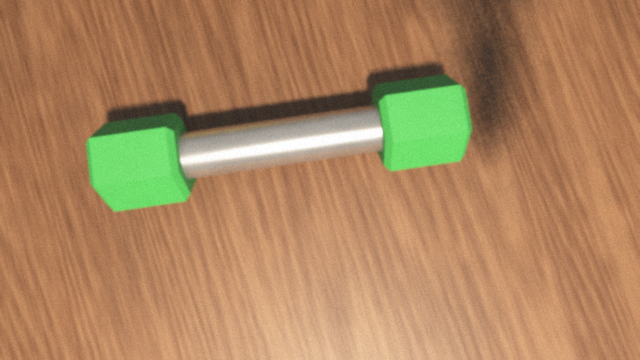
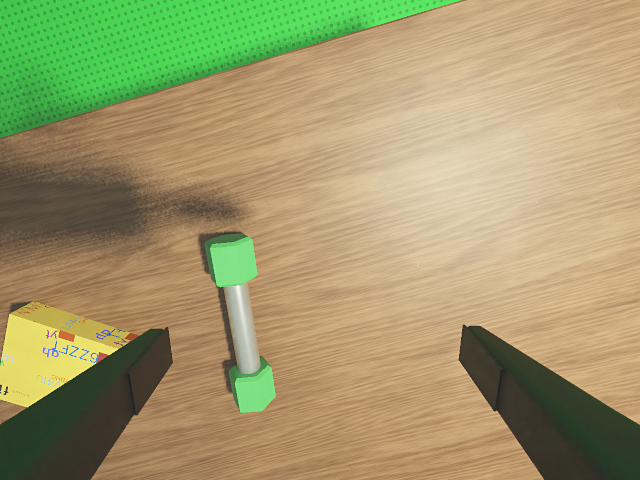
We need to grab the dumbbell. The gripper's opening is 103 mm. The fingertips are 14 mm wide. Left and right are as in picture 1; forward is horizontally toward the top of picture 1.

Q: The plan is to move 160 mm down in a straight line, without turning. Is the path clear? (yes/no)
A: yes
